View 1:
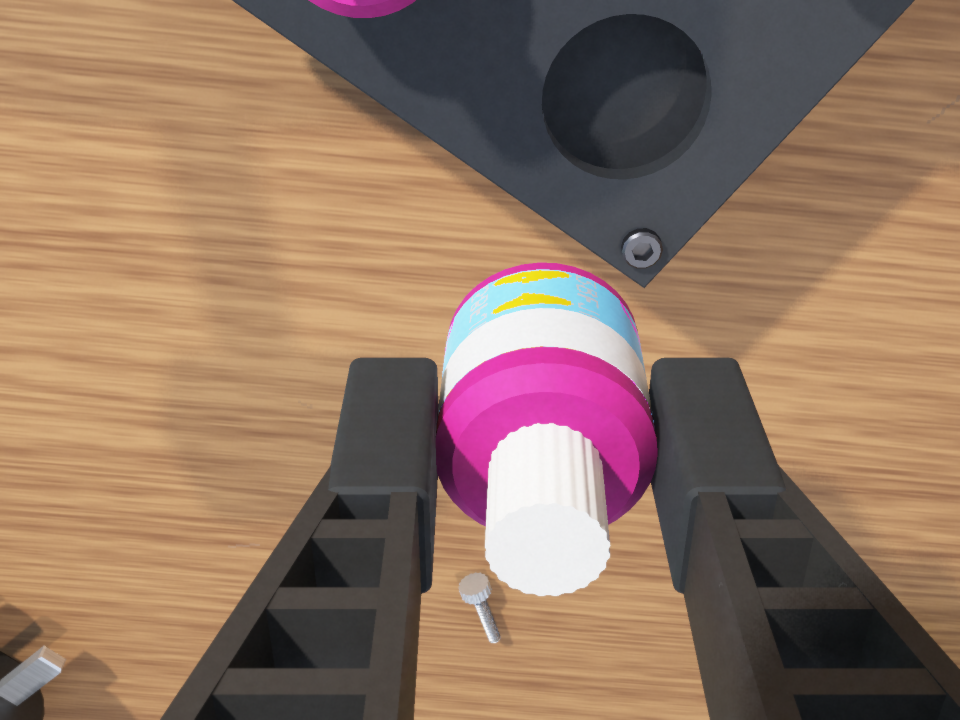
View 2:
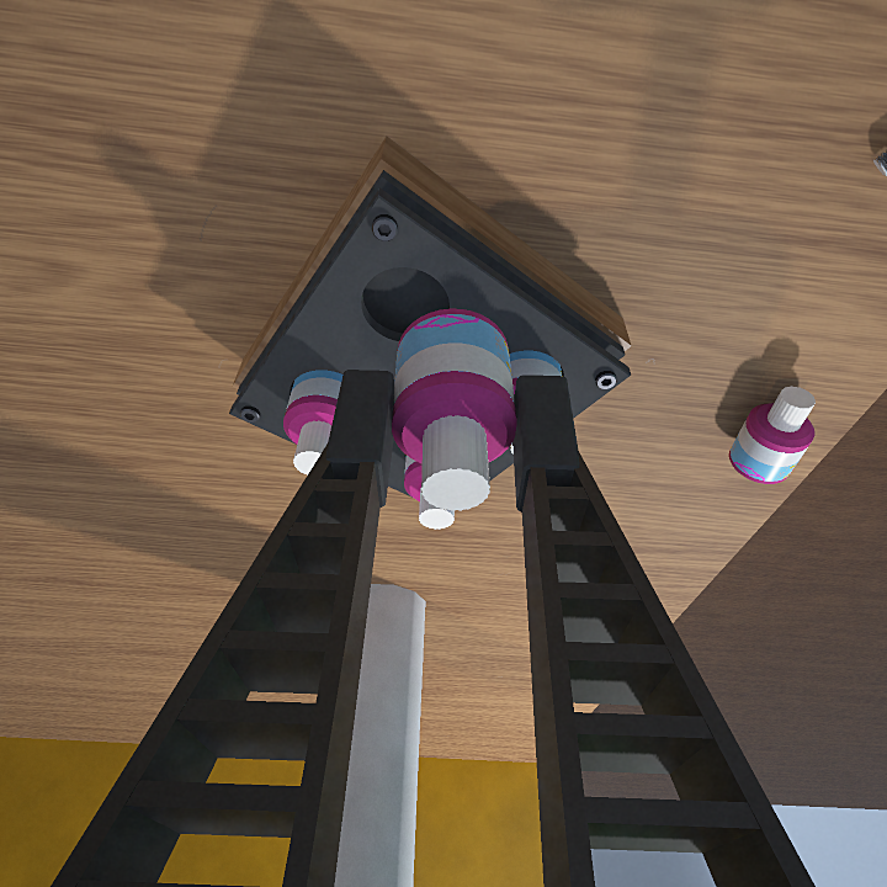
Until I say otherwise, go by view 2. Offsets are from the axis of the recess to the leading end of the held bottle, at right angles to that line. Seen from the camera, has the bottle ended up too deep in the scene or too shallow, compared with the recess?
Too shallow

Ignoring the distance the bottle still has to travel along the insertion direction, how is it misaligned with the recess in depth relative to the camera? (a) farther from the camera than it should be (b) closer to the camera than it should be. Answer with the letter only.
b

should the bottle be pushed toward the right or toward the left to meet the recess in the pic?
toward the left
